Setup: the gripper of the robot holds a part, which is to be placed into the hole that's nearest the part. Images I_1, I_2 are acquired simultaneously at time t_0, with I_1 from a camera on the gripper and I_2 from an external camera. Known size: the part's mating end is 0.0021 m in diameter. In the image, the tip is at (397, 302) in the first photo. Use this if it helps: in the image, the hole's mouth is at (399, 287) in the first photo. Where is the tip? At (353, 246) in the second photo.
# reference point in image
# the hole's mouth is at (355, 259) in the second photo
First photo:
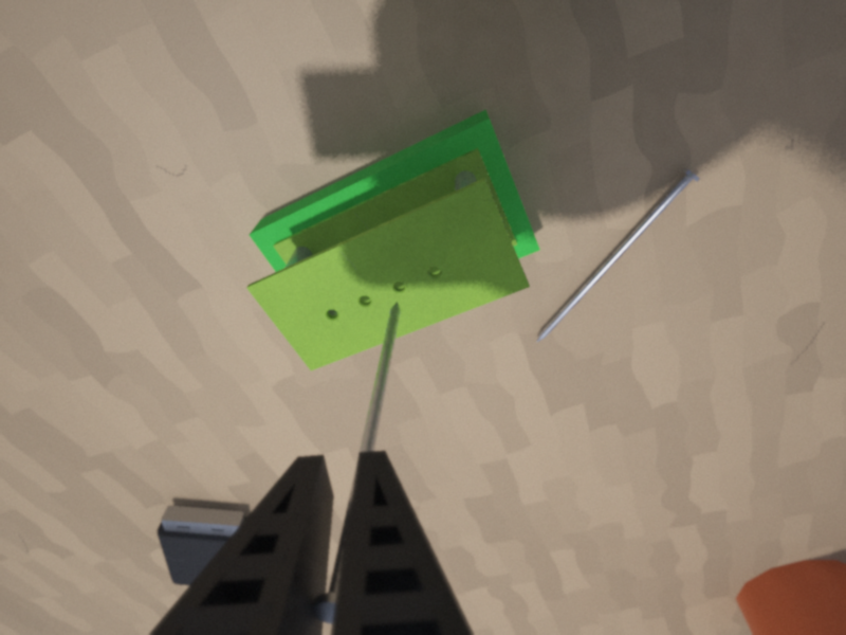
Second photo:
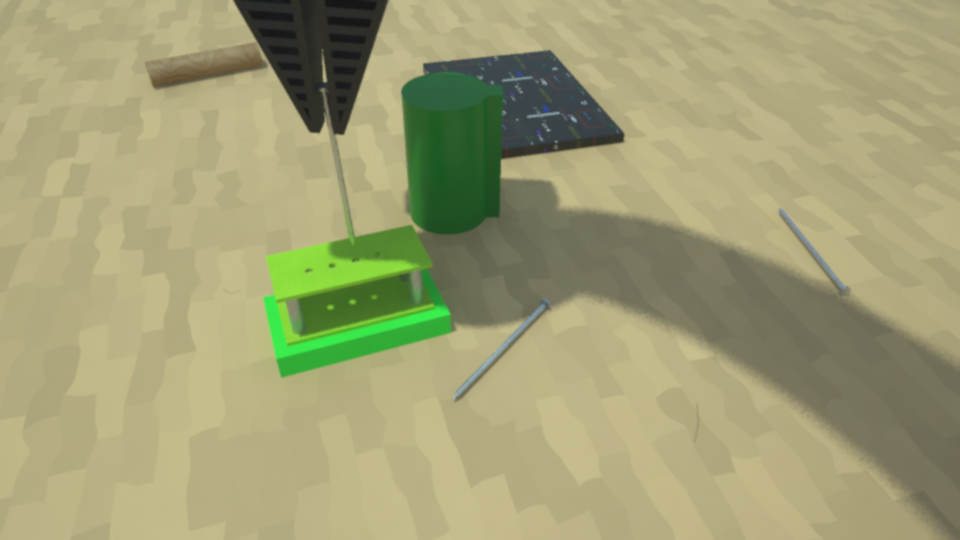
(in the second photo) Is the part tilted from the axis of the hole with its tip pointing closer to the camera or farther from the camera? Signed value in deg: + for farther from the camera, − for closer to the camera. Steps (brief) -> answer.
Tip at (353, 246)
50 mm back along its center line: (329, 121)
If it were straight, that would be at (335, 121)
The difference has a component of 0.7 px farther from the camera
At about 1.47 px/mm, that's 0.7 / 1.47 = 0.5 mm
Its tail end leans asin(0.5 / 50) = 1° that way, so its tip points closer to the camera
Answer: -1

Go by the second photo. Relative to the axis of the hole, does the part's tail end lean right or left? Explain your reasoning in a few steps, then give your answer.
Tip at (353, 246)
50 mm back along its center line: (329, 121)
If it were straight, that would be at (335, 121)
The difference has a component of 5.8 px left
At about 3.2 px/mm, that's 5.8 / 3.2 = 1.8 mm
Its tail end leans asin(1.8 / 50) = 2° that way, so its tip points right
Answer: left

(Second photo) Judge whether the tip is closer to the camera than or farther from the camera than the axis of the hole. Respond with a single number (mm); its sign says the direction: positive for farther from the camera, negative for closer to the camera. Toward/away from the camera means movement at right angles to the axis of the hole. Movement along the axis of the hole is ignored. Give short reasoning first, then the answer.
The second photo: tip at (353, 246), hole at (355, 259)
The first photo: tip at (397, 302), hole at (399, 287)
Let g be the gap along the axis, d the offset away from the second photo's camera, and s the offset to the right in the second photo
s ≈ 0.0 mm
In the second photo it looks 5.0 mm out along the axis: 0.79 g + 0.62 d = 5.0
In the first photo it looks 3.2 mm out along the axis: 0.51 g - 0.78 d - 0.37 s = 3.2
Solving: g = 6.3 mm, d = 0.0 mm
Answer: 0.0
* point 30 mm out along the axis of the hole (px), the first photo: (387, 375)
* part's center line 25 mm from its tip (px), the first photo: (381, 381)
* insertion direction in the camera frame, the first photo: [0.02, -0.56, 0.83]
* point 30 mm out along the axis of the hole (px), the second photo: (345, 191)
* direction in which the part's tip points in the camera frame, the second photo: [0.03, 0.77, 0.64]
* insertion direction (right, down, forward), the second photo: [0.00, 0.77, 0.64]
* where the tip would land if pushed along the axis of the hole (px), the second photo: (355, 259)
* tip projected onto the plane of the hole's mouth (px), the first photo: (399, 287)
